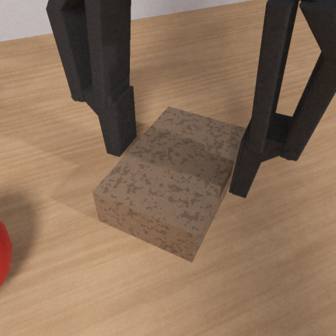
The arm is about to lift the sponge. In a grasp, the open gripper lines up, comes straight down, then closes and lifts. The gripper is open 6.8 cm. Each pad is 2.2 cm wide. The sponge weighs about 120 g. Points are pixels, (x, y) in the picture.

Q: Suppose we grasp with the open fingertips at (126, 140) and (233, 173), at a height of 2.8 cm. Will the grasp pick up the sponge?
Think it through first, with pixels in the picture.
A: Way in: clear.
Between the pads: nothing. They close 0.2 cm short of it.
Answer: No
